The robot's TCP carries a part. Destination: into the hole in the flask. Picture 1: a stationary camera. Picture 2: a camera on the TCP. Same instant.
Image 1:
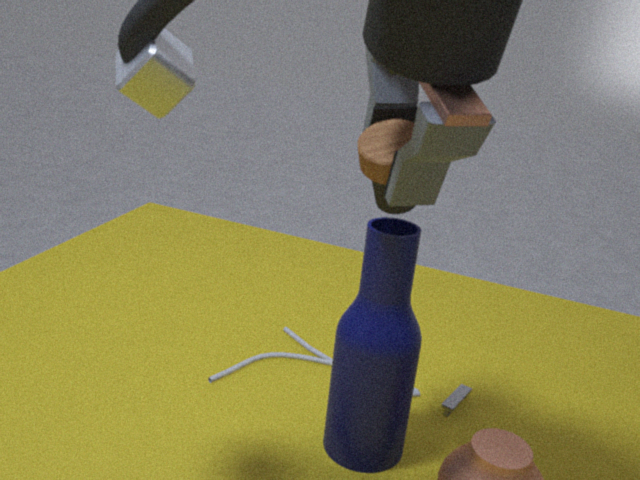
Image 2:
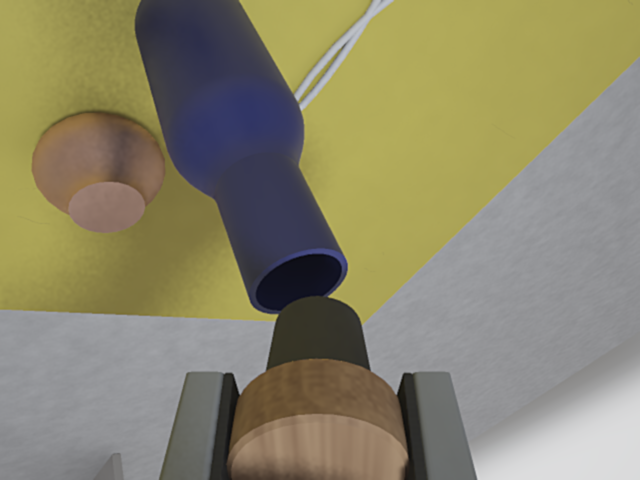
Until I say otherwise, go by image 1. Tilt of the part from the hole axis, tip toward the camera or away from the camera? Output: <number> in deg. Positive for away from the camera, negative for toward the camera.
26
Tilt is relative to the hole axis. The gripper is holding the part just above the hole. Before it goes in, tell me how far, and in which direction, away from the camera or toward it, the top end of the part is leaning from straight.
26 degrees, toward the camera
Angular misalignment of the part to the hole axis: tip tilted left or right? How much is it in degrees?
right, 9 degrees
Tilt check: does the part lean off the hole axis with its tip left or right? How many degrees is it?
right, 9 degrees
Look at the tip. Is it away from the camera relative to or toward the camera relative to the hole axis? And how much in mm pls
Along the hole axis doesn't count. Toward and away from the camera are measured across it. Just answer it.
toward, 1 mm
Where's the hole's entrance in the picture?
x=394, y=226
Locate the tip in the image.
x=396, y=199
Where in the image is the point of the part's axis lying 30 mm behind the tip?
x=394, y=155
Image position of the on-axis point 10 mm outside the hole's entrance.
x=396, y=209
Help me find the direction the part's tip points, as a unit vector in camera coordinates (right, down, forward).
[0.12, 0.69, 0.72]
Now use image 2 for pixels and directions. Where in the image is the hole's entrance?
x=299, y=283
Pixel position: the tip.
x=318, y=329
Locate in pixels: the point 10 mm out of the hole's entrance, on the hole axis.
x=312, y=312
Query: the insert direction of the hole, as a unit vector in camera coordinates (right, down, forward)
[-0.35, -0.73, 0.58]
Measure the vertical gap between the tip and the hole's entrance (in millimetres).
16 mm
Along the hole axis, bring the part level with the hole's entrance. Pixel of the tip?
x=298, y=282
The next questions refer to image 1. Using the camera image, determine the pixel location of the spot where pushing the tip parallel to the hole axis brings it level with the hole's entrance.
x=392, y=227
